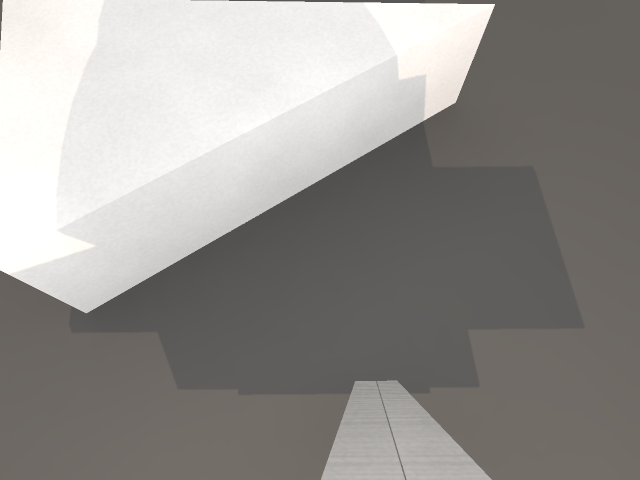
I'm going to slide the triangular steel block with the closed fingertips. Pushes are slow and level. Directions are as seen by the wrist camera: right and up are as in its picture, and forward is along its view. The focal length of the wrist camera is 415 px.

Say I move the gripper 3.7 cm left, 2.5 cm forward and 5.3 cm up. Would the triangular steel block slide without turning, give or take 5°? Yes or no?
Yes

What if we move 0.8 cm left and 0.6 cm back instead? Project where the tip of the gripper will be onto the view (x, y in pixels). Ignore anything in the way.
[336, 406]
